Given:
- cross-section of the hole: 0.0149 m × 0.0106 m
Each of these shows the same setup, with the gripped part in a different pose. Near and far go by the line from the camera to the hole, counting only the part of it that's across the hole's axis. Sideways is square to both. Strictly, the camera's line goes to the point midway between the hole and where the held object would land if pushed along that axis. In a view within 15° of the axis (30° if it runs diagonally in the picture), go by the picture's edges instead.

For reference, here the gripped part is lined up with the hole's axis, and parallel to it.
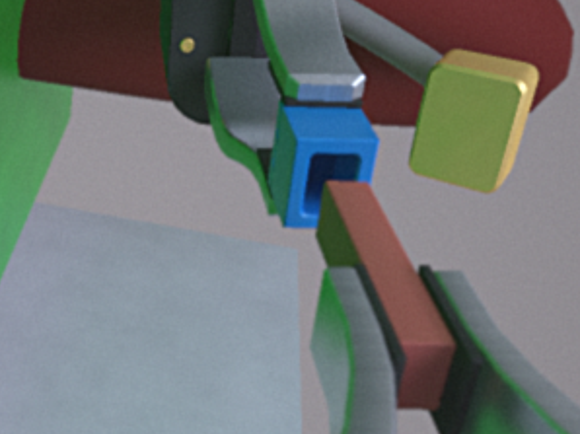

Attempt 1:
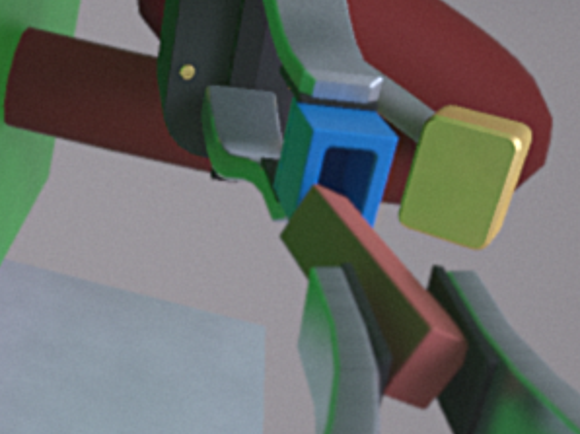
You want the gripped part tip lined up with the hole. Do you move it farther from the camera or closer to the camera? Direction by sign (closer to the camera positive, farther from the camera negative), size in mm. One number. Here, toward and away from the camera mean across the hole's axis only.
1.9
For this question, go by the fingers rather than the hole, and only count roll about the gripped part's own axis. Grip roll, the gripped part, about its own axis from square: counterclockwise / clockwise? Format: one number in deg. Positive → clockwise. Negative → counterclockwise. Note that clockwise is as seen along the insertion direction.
26
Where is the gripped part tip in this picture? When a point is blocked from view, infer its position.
(312, 218)
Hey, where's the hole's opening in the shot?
(343, 183)
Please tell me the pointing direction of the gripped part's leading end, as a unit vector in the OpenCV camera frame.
[-0.13, -0.48, 0.87]
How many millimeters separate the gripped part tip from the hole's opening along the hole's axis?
3.8 mm

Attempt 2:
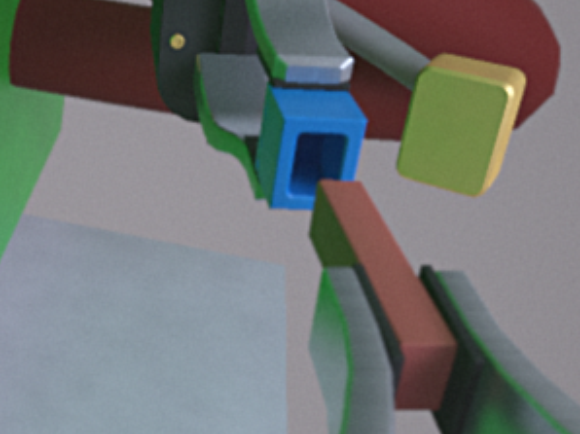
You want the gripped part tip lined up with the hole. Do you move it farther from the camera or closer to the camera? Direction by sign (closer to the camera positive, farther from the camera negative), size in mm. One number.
4.1
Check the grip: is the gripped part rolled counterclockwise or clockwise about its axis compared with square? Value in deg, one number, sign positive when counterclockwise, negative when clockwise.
0
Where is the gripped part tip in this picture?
(334, 209)
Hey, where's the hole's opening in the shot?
(316, 166)
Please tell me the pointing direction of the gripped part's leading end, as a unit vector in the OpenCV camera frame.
[-0.03, -0.54, 0.84]
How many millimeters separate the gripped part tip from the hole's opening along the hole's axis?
12.6 mm

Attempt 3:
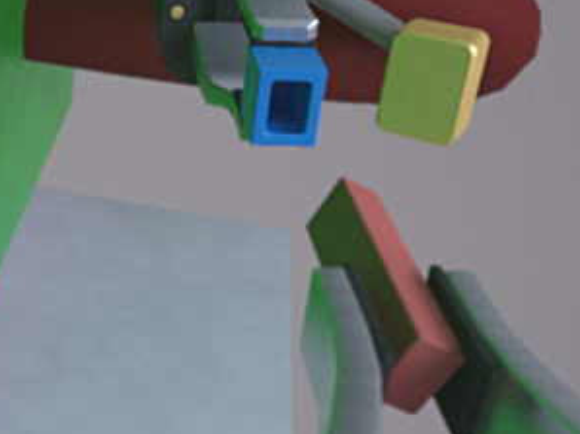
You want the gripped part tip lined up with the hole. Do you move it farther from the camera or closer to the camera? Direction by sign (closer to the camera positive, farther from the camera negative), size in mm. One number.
-2.3
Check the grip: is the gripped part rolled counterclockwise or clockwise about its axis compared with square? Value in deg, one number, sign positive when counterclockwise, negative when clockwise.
-25
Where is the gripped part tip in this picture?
(341, 210)
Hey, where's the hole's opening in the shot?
(288, 108)
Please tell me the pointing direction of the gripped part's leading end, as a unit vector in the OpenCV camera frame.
[0.01, -0.53, 0.85]
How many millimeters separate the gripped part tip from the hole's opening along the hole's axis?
60.8 mm

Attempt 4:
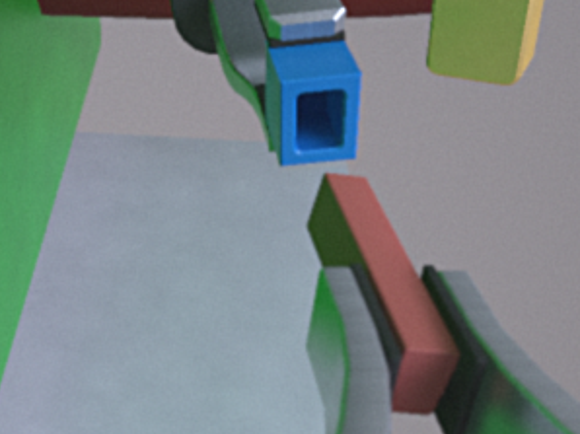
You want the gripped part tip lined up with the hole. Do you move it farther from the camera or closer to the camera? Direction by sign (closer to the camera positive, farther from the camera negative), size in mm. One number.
3.3
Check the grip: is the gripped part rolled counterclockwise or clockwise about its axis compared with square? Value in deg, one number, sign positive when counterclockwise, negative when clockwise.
-7
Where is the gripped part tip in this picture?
(335, 202)
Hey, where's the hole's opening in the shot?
(319, 122)
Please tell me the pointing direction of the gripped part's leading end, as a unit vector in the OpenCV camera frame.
[-0.03, -0.58, 0.82]
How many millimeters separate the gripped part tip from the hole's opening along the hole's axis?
26.2 mm

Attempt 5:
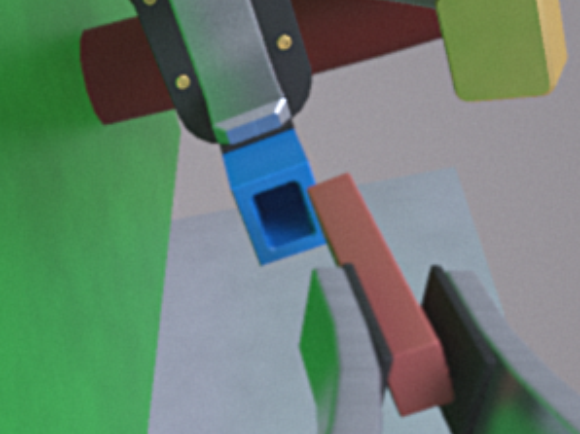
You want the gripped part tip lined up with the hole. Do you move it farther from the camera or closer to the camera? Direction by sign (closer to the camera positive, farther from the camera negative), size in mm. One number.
-5.0
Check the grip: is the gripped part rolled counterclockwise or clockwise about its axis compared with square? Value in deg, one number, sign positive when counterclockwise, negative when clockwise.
26
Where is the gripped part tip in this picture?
(336, 205)
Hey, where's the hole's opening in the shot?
(283, 216)
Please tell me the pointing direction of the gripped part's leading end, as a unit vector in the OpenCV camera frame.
[-0.02, -0.56, 0.83]
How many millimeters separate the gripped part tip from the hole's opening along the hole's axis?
11.7 mm

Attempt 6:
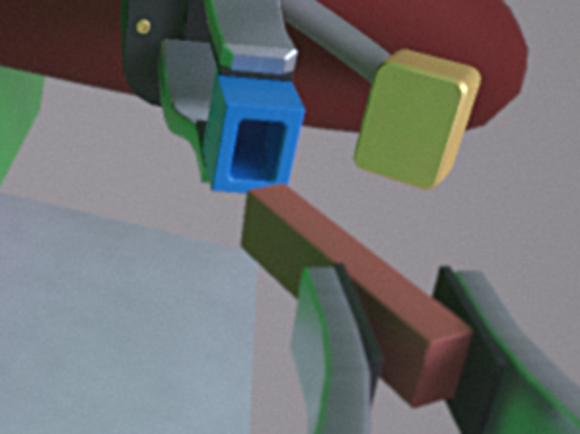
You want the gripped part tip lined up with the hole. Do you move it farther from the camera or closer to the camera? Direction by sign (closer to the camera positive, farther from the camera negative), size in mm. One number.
1.3
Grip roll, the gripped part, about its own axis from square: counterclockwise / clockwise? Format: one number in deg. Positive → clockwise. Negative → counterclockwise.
0
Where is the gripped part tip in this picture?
(261, 215)
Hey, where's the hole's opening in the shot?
(256, 152)
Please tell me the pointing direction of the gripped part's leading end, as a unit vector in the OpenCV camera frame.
[-0.39, -0.49, 0.78]
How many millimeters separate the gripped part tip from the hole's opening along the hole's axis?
25.6 mm

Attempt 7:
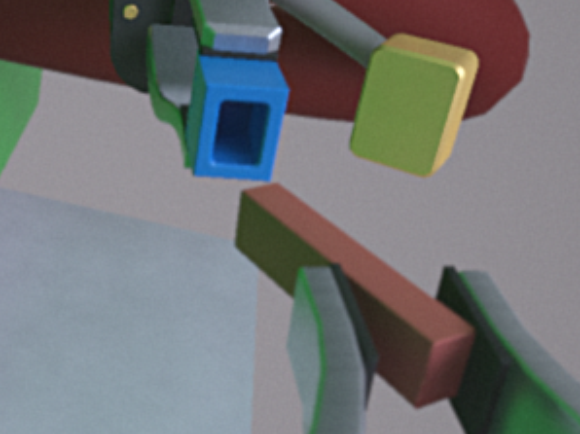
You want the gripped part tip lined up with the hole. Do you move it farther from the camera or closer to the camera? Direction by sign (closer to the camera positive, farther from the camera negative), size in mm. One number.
8.6
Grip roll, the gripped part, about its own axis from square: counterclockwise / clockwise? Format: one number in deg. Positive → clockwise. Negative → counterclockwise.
0
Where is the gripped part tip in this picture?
(255, 214)
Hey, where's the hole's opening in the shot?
(239, 134)
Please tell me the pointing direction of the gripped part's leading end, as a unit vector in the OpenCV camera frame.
[-0.43, -0.49, 0.76]
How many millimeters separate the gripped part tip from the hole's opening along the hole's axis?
20.3 mm
